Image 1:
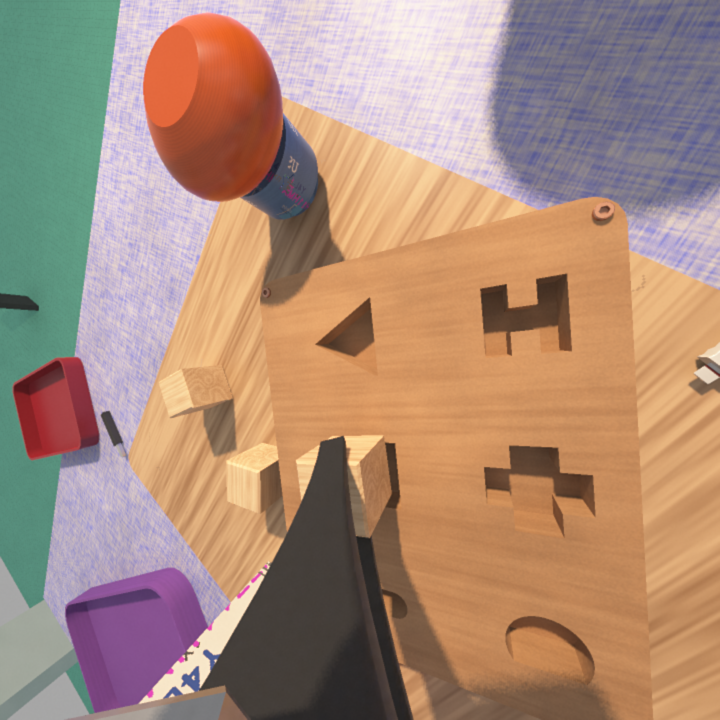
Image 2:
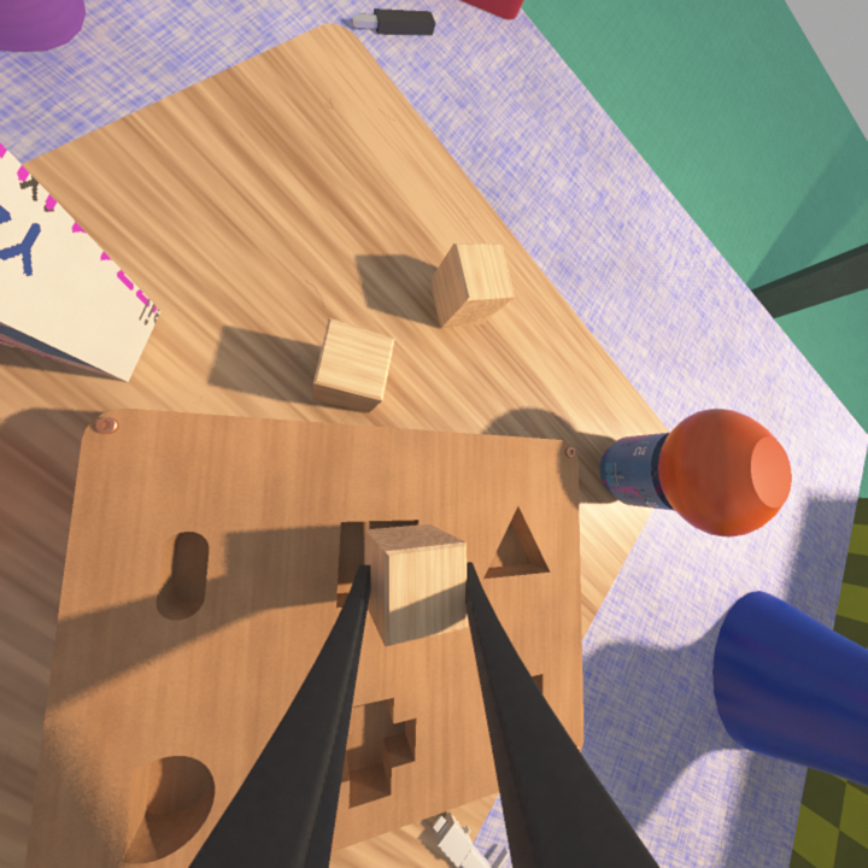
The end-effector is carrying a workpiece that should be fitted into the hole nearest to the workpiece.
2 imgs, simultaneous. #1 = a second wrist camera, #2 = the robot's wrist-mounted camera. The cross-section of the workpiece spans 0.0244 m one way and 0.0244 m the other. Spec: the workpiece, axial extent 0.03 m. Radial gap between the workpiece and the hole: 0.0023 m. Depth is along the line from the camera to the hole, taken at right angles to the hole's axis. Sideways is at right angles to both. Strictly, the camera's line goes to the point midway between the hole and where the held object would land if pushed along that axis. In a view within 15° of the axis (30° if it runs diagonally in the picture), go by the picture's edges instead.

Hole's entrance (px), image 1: x=366, y=473
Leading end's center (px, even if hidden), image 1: x=361, y=462
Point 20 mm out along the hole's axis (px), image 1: x=347, y=497
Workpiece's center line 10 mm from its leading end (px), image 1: x=352, y=472
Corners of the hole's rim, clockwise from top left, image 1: x=334, y=440, x=395, y=443, x=401, y=509, x=341, y=500
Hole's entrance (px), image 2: x=379, y=561
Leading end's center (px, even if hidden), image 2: x=397, y=560
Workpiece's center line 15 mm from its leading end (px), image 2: x=411, y=574
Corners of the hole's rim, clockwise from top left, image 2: x=340, y=521, x=418, y=519, x=416, y=598, x=336, y=608
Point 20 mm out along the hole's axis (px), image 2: x=393, y=579
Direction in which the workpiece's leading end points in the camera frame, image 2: [-0.36, 0.06, 0.93]
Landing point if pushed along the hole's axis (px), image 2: x=395, y=558
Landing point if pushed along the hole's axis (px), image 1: x=363, y=460

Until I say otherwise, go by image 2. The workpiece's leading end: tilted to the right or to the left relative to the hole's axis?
Left

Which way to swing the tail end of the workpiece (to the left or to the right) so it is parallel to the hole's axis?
Left

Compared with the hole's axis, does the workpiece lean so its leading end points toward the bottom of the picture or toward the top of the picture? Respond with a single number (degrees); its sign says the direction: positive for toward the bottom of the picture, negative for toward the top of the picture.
-1

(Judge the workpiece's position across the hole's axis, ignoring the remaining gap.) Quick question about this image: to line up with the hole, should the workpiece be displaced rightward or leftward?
It should be displaced leftward.

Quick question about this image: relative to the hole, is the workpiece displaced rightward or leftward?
It's displaced rightward.

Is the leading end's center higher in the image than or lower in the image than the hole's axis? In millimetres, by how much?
Higher, 0.5 mm

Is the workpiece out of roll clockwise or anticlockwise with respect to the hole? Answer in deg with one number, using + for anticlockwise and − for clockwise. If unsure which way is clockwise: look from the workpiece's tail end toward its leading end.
3

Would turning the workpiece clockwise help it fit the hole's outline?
Yes.
